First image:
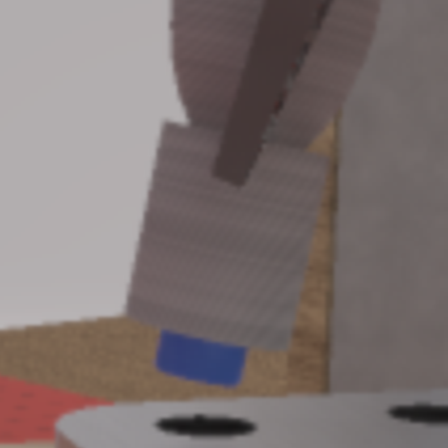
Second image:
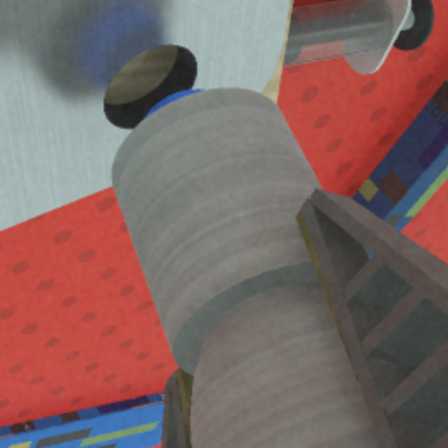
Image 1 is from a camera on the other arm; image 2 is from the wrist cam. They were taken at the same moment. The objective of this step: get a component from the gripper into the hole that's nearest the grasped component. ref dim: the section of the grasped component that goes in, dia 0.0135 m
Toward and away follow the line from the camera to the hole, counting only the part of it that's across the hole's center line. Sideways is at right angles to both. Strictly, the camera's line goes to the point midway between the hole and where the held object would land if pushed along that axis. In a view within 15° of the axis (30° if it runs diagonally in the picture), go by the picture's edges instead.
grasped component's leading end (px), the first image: (197, 375)
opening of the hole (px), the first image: (205, 425)
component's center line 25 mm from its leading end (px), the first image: (231, 215)
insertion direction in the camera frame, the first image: [-0.03, 0.98, 0.20]
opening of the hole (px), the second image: (150, 88)
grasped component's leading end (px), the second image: (182, 122)
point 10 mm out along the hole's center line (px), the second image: (182, 131)
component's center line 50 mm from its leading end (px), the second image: (313, 419)
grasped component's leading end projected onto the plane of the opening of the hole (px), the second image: (158, 89)
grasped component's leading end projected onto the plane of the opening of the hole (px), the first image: (195, 425)

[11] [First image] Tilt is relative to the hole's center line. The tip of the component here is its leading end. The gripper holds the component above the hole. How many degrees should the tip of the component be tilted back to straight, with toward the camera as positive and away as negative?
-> -3°

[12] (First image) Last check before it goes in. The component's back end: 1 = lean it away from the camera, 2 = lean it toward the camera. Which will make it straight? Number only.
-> 2

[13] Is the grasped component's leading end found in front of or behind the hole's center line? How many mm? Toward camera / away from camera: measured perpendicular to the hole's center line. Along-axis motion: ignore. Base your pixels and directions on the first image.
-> behind, 0.4 mm

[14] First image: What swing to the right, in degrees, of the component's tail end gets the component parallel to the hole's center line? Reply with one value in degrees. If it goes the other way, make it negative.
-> -10

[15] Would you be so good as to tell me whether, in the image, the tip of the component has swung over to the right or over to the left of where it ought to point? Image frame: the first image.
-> It has swung 10° over to the left.
